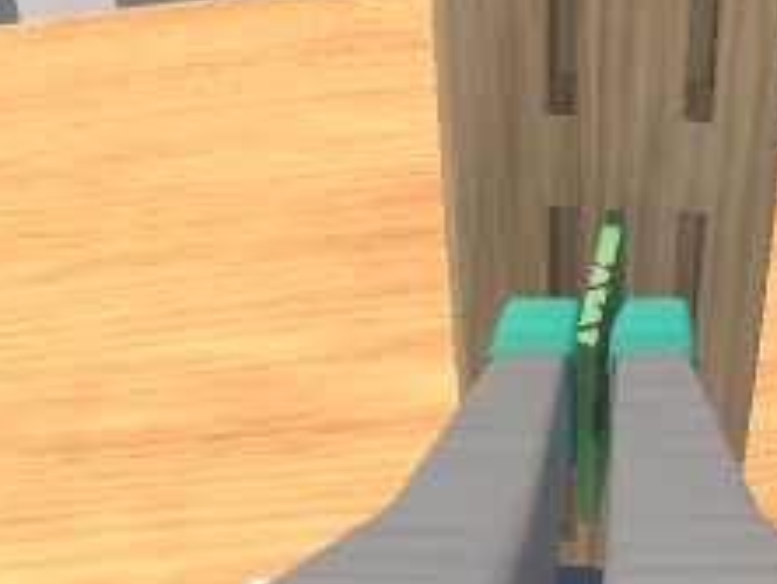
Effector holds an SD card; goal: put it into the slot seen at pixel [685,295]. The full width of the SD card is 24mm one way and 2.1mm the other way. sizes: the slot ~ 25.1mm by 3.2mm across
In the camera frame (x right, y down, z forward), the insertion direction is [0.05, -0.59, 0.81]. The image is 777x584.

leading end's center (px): [616, 292]
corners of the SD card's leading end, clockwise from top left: [608, 208], [624, 209], [623, 369], [608, 368]
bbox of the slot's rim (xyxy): [668, 215, 703, 368]
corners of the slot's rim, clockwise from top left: [678, 215], [703, 217], [691, 368], [668, 367]
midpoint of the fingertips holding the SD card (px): [597, 353]
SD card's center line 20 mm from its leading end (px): [598, 378]
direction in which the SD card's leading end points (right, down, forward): [0.09, -0.49, 0.86]
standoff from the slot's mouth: 3 mm
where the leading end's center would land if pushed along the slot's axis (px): [617, 278]

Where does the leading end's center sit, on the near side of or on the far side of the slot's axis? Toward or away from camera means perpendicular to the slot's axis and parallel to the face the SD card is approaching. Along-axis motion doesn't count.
near side

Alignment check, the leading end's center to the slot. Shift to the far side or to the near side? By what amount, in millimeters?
far side, 2 mm

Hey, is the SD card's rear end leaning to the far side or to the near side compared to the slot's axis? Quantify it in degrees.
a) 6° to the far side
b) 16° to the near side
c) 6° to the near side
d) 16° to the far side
c

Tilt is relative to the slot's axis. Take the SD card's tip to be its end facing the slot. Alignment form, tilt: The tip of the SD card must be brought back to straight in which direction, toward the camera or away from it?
The tip must be brought back 6° toward the camera.

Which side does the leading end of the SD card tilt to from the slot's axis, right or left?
right

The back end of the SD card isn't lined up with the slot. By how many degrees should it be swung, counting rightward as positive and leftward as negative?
+3°

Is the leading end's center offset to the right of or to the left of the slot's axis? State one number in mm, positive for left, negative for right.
9
